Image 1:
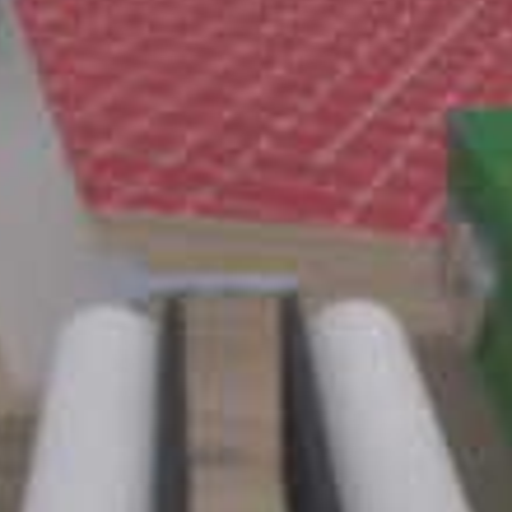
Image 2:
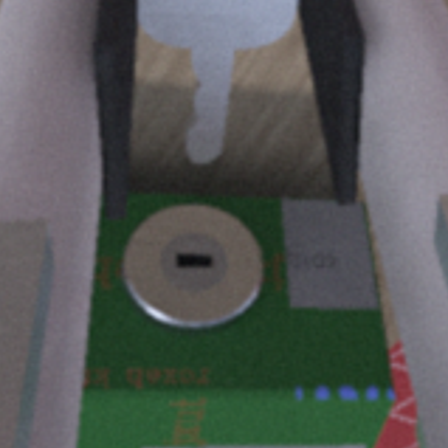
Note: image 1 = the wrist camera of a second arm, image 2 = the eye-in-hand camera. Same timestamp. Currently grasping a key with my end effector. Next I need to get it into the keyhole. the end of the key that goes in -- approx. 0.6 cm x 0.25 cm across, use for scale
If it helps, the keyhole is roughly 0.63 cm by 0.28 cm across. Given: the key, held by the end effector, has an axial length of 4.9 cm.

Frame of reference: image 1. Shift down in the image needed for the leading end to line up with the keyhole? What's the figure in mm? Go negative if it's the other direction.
1.2

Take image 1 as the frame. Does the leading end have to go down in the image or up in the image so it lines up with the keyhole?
down

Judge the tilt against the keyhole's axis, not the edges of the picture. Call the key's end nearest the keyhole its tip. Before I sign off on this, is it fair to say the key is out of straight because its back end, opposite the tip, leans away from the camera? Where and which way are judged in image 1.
No

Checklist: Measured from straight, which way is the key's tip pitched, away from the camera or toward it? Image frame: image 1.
The tip is pitched 5° away from the camera.

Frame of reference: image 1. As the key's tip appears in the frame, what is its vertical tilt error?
Tip tilted down

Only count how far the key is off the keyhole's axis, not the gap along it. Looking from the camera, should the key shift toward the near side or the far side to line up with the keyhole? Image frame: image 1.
Far side

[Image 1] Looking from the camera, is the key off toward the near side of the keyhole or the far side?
Near side
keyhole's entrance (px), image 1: (462, 286)
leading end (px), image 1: (299, 289)
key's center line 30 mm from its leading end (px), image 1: (135, 289)
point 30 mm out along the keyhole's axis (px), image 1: (307, 295)
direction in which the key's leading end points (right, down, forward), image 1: [0.96, -0.02, 0.27]
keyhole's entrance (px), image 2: (194, 261)
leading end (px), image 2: (200, 157)
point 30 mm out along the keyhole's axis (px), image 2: (216, 150)
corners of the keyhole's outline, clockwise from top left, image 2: (176, 253), (212, 254), (212, 268), (176, 267)
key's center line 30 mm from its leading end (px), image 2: (213, 31)
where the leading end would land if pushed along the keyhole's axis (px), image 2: (178, 275)
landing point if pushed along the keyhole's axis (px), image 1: (467, 279)

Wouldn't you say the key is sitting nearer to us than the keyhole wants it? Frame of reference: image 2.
Yes

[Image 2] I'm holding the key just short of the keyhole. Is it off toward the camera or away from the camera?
It's off toward the camera.
